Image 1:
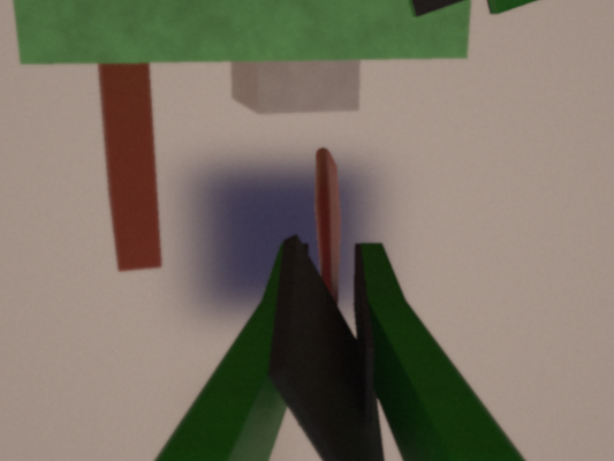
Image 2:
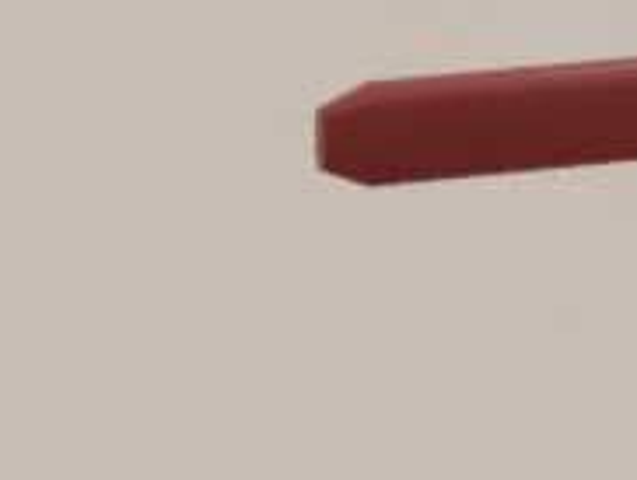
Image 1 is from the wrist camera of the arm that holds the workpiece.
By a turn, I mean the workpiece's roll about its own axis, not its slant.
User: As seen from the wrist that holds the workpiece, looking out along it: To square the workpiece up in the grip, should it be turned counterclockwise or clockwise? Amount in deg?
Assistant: clockwise, 27°
